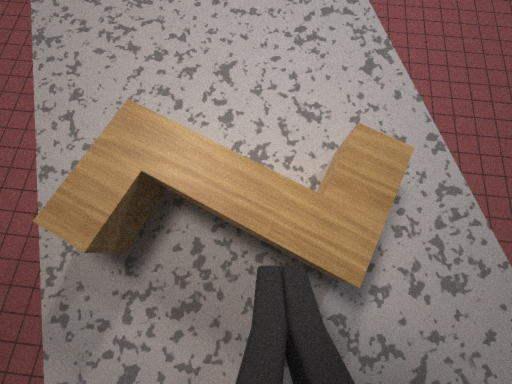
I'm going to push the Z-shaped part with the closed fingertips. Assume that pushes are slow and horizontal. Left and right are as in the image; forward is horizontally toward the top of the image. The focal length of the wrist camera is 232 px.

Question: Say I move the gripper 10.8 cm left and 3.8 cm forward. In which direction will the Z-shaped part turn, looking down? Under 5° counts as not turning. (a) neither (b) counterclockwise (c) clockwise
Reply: c

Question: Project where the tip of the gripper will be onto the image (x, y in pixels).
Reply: (54, 198)

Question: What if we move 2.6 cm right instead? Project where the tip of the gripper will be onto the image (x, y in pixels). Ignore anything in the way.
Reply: (338, 283)

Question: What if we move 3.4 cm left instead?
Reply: (202, 283)
